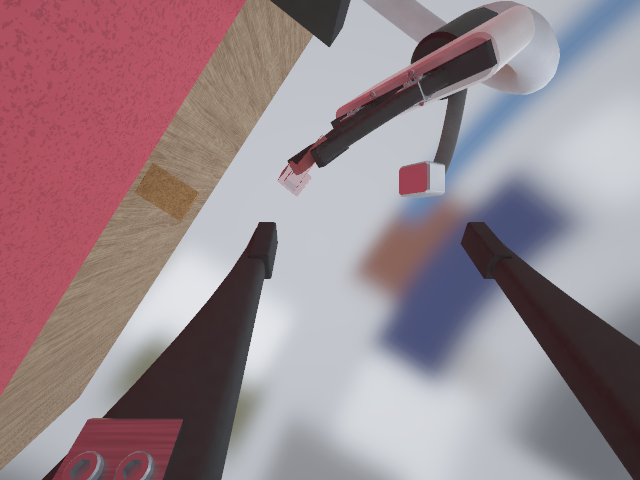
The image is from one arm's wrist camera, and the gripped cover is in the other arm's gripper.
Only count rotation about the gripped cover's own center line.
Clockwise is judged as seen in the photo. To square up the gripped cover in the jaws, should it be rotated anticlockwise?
no

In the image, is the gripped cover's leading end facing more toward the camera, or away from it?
toward

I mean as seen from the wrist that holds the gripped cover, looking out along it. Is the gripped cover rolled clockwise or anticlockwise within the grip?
clockwise
